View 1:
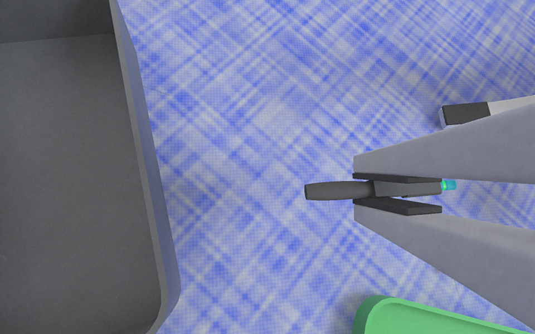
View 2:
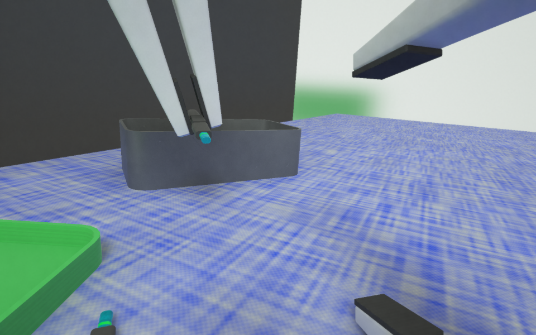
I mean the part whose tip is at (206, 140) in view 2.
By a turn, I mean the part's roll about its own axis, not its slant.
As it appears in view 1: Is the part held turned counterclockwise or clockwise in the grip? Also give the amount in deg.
counterclockwise, 14.1 degrees
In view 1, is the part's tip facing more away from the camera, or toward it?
away
